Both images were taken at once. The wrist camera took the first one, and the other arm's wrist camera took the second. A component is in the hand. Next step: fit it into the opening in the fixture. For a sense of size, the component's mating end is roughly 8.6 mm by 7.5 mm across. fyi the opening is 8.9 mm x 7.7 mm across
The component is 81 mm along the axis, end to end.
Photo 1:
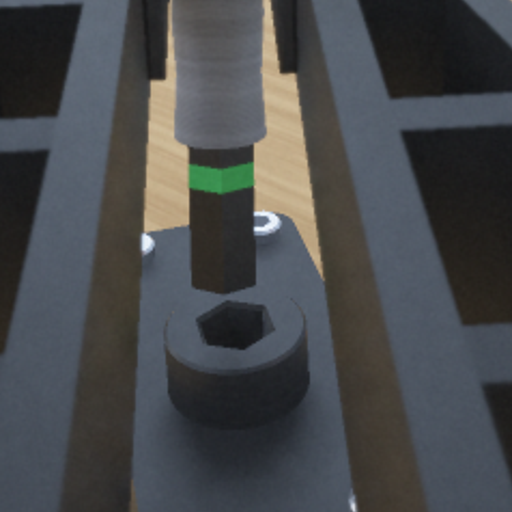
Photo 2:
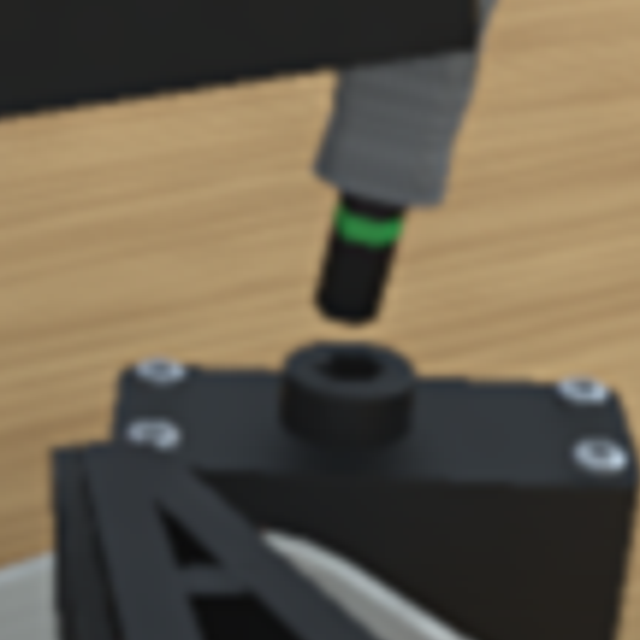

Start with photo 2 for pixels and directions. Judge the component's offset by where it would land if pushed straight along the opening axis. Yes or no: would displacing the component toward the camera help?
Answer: Yes

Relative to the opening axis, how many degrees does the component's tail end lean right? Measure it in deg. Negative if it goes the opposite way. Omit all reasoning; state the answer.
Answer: 9

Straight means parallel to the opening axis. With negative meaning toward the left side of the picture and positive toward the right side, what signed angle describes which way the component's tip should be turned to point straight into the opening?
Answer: +9°

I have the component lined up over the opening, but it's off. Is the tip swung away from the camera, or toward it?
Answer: Away from the camera.

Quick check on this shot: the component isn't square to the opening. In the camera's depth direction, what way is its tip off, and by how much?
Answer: Away from the camera, 4°

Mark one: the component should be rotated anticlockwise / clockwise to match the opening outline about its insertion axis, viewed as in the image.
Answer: anticlockwise

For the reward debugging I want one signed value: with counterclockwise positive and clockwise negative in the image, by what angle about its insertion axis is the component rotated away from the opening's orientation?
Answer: -10°

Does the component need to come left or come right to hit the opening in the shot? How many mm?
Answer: Right, 1.1 mm

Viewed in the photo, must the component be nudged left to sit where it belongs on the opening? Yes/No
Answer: No
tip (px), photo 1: [223, 279]
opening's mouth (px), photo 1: [235, 324]
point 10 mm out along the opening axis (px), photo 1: [229, 249]
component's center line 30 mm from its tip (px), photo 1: [217, 26]
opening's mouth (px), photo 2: [349, 366]
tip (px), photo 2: [344, 312]
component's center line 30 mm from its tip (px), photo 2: [401, 94]
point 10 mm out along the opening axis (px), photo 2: [355, 294]
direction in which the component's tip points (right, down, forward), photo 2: [-0.15, 0.81, 0.56]
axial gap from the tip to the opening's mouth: 7.0 mm
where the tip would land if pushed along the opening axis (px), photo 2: [340, 361]
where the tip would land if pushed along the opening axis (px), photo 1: [227, 331]
